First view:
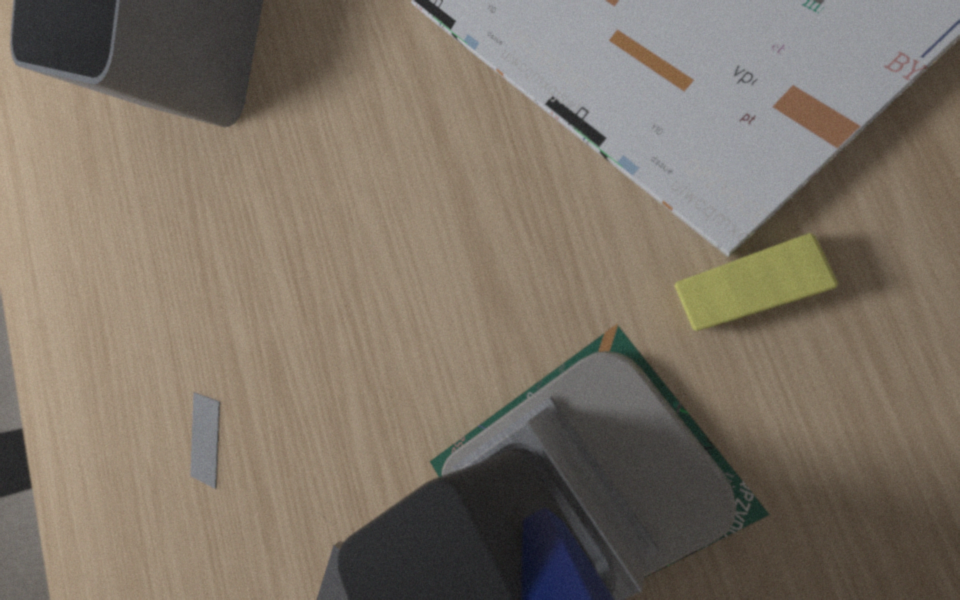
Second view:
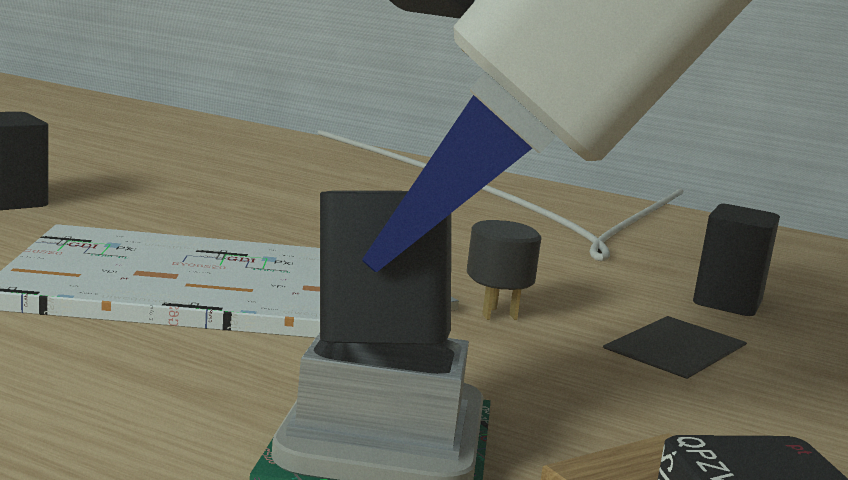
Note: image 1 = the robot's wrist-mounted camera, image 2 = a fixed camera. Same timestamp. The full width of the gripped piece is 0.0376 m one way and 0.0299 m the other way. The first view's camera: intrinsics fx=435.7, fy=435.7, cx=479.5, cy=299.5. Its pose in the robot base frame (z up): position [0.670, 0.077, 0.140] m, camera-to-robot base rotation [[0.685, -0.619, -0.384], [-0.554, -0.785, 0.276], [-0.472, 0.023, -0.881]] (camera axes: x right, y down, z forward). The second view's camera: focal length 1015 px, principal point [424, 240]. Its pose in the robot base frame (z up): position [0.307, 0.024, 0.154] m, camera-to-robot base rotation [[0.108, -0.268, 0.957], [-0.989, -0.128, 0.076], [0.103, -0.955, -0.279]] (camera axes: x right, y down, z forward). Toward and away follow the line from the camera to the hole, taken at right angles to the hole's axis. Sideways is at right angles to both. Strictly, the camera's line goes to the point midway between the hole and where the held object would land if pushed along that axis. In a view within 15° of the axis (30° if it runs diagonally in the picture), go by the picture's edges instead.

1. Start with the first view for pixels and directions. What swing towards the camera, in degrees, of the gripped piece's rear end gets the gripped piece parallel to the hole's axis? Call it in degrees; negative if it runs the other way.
-9
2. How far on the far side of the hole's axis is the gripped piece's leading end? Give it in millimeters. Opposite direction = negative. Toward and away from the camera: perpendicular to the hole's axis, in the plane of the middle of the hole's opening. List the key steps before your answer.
The first view: leading end at [515, 539], hole at [522, 537]
The second view: leading end at [387, 335], hole at [389, 348]
Let g be the gap along the axis, d the offset away from the first view's camera, and s the offset to the right in the first view
s ≈ -1.1 mm
In the first view it looks 1.7 mm out along the axis: 0.54 g + 0.84 d + 0.01 s = 1.7
In the second view it looks 3.7 mm out along the axis: 0.95 g - 0.3 d + 0.07 s = 3.7
Solving: g = 3.8 mm, d = -0.4 mm
=> -0.4
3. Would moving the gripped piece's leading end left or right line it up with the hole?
Right
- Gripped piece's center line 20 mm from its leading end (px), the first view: [486, 567]
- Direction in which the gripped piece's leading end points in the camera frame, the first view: [0.38, 0.20, 0.90]
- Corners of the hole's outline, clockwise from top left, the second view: [336, 325], [456, 342], [449, 373], [316, 355]
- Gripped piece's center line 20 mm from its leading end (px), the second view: [387, 270]
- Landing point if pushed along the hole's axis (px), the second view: [385, 347]
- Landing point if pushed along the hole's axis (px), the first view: [520, 532]
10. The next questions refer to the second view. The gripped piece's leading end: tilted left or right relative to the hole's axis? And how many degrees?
Right, 6°
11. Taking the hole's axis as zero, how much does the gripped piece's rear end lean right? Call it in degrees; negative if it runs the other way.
-6
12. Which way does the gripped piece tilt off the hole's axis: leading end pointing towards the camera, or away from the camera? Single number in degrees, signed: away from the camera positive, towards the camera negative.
-8
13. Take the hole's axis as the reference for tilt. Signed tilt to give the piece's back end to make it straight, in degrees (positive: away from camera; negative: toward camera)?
-8°
